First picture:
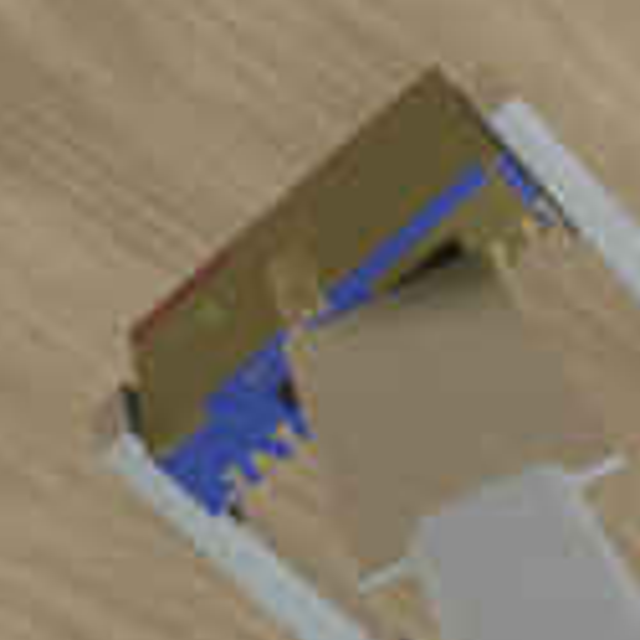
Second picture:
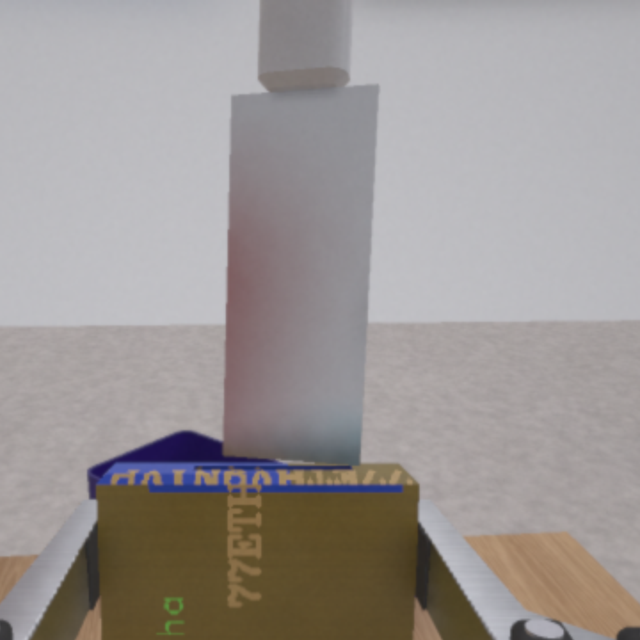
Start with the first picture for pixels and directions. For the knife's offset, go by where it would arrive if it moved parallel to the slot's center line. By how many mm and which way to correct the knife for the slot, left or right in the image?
2 mm left
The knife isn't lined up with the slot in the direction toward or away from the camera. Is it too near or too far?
Too near
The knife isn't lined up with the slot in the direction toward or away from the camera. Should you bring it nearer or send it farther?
Farther
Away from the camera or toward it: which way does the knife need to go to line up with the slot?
away
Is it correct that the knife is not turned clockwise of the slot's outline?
No
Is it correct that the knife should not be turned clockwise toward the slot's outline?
Yes
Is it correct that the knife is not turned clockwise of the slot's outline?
No
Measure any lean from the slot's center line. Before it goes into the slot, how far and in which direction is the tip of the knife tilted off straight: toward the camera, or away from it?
2.6° away from the camera
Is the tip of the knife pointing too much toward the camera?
No
